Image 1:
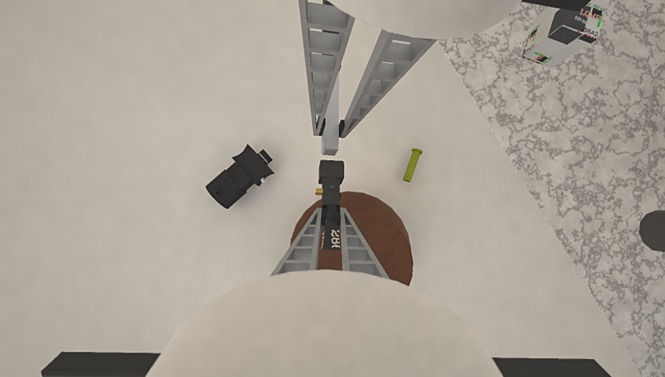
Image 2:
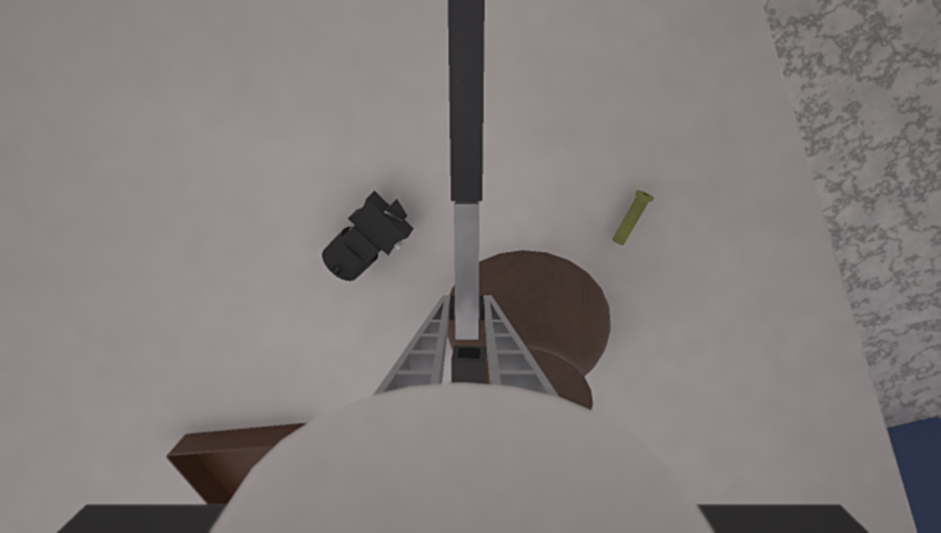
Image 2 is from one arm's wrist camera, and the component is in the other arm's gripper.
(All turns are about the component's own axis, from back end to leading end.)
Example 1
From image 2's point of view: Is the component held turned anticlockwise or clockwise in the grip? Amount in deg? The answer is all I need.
6° anticlockwise
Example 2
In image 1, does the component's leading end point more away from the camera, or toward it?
away
